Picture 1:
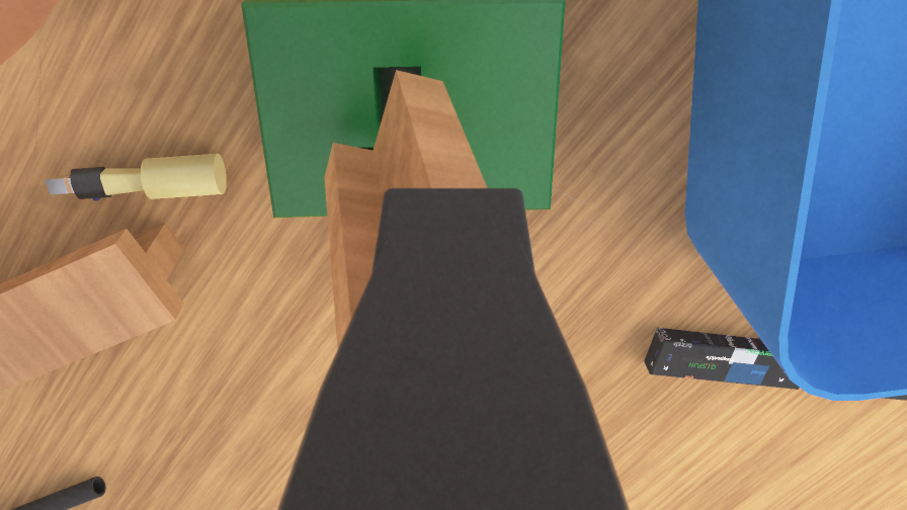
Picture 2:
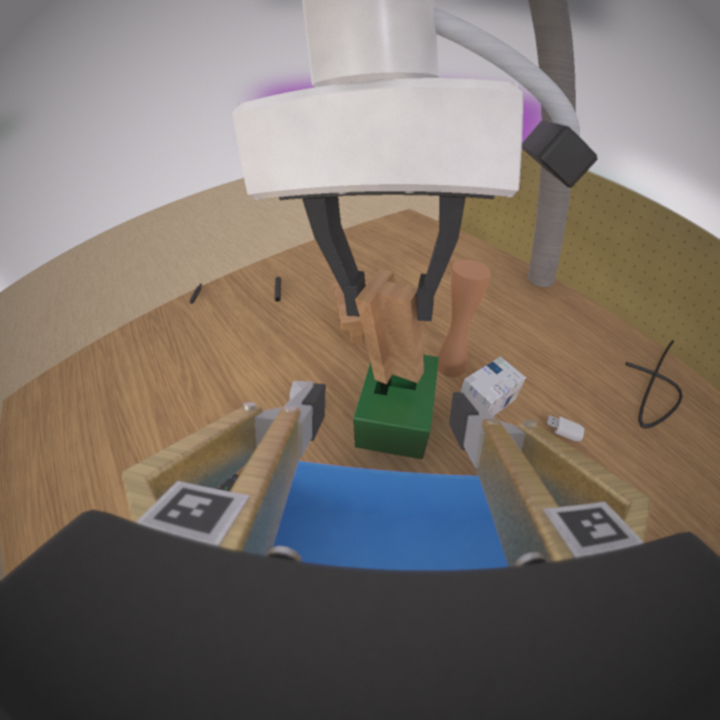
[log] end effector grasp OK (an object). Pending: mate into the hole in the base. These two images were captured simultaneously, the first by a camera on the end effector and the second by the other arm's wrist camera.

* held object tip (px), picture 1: [401, 134]
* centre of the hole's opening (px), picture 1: [399, 127]
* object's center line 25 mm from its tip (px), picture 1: [414, 185]
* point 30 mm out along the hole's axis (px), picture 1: [398, 169]
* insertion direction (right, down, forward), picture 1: [-0.06, -0.50, 0.86]
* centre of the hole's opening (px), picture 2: [397, 381]
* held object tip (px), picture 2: [402, 370]
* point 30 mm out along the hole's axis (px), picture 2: [399, 356]
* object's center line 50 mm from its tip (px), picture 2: [396, 328]
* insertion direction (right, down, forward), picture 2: [0.00, 0.71, 0.71]
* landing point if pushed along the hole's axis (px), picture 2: [401, 382]
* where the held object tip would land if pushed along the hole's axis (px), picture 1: [401, 115]
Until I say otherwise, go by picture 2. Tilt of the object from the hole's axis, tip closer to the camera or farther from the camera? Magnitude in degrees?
farther, 7°
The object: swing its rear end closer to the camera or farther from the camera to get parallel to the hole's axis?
farther
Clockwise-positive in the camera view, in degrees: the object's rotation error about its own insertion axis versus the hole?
18°
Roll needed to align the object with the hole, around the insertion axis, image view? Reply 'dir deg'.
ccw 18
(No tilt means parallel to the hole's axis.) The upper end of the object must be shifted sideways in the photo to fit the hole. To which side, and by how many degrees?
Right, 8°
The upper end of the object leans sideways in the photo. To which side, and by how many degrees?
Left, 8°
